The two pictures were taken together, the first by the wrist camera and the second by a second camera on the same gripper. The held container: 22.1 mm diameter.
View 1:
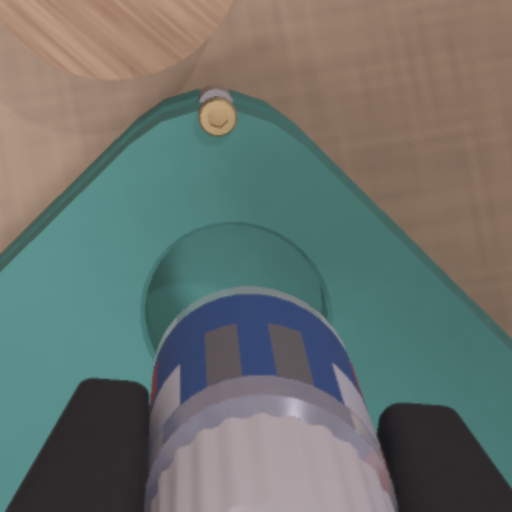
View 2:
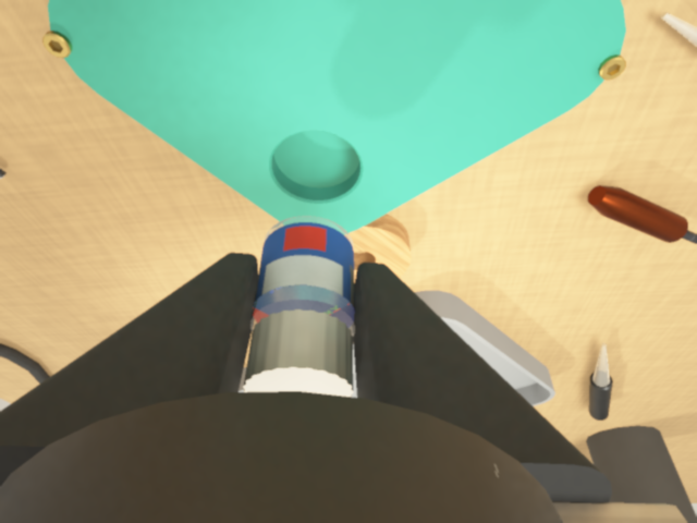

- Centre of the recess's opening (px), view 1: (235, 316)
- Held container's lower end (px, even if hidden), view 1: (251, 374)
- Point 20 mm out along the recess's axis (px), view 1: (244, 385)
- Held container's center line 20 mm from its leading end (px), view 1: (265, 482)
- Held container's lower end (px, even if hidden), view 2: (309, 242)
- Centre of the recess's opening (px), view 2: (316, 170)
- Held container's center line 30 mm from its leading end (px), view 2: (301, 350)
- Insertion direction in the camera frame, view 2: [0.00, -0.79, 0.62]
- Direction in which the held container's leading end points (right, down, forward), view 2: [0.00, -0.76, 0.65]
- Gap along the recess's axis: 2.37 cm
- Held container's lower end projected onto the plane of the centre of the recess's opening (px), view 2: (314, 178)
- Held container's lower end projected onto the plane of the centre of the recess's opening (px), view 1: (239, 294)
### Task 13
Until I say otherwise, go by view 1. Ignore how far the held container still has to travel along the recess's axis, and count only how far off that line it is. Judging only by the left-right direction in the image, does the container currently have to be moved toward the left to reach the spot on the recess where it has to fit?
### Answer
Yes
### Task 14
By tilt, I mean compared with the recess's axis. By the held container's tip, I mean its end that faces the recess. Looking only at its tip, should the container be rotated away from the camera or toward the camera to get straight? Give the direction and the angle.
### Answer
Away from the camera, 2°
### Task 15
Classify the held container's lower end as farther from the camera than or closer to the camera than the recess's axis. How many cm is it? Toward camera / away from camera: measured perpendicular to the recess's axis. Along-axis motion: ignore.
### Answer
Closer, 0.29 cm
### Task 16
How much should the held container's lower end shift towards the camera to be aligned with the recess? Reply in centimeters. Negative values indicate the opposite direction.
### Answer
-0.29
